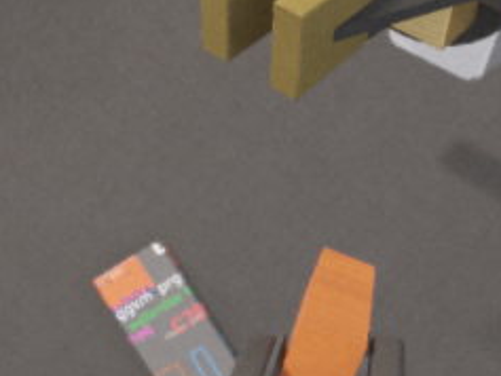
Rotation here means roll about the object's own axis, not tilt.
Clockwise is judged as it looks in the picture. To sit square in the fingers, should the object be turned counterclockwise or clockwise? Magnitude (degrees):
23° counterclockwise
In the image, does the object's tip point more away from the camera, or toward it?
Away
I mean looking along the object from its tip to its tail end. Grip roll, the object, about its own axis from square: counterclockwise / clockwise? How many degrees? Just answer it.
23° counterclockwise
